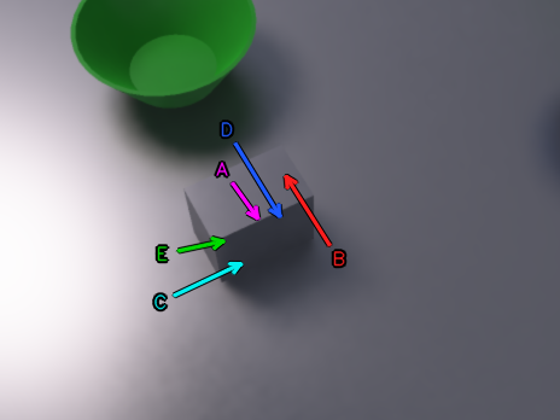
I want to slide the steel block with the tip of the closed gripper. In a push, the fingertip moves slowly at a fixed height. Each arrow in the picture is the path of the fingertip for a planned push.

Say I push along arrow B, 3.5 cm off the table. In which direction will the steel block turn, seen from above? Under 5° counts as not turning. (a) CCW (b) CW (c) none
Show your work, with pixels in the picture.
The push goes from (329, 244) to (286, 176).
In the picture, it goes mostly up.
The center of mass is at (251, 214). Projected to the push's height, it's at (250, 210).
The push's line passes right of the center of mass.
Pushing up, right of the center of mass, turns it counterclockwise.
Answer: a
